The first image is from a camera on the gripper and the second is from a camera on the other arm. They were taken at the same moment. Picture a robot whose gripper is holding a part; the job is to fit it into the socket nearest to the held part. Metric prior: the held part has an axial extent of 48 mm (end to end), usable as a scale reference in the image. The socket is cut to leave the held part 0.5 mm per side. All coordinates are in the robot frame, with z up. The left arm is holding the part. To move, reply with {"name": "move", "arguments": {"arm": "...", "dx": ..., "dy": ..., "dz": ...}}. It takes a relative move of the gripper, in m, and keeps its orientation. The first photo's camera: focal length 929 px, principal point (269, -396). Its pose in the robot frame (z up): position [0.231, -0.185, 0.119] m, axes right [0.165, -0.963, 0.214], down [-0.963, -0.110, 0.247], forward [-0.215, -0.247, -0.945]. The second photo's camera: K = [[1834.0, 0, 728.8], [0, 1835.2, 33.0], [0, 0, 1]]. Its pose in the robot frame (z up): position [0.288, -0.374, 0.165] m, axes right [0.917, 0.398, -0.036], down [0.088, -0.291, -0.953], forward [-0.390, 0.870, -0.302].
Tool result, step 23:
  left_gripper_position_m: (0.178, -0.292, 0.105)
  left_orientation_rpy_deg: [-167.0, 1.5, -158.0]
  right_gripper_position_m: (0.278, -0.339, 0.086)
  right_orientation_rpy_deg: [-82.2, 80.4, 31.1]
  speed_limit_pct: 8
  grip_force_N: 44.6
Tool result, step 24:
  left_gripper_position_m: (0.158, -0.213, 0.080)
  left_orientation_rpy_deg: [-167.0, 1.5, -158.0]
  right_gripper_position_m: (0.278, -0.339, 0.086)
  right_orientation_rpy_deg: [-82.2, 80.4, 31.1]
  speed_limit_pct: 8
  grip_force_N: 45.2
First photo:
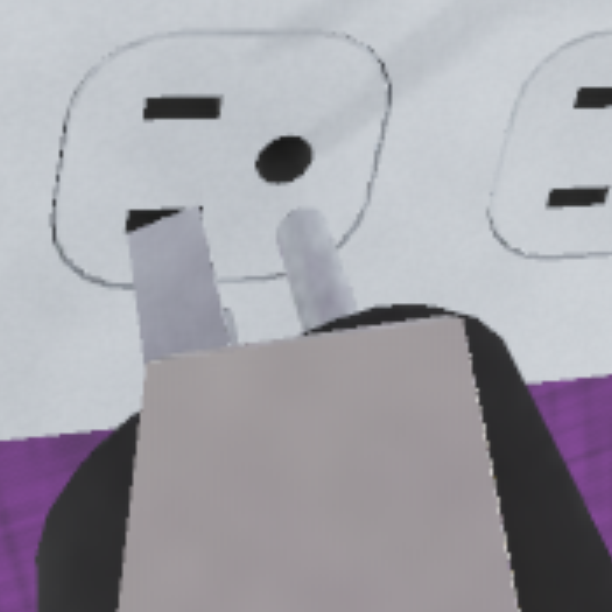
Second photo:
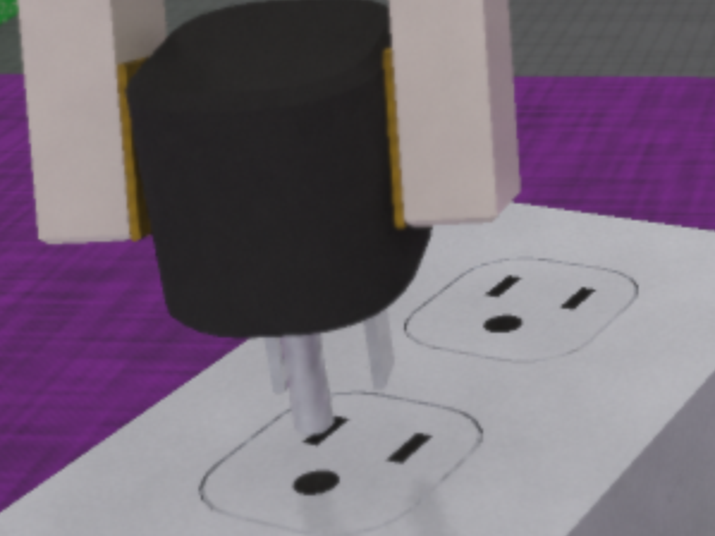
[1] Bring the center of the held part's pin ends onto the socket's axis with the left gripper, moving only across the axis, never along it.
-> {"name": "move", "arguments": {"arm": "left", "dx": 0.002, "dy": 0.000, "dz": 0.000}}

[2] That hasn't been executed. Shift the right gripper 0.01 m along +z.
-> {"name": "move", "arguments": {"arm": "right", "dx": 0.000, "dy": 0.000, "dz": 0.010}}
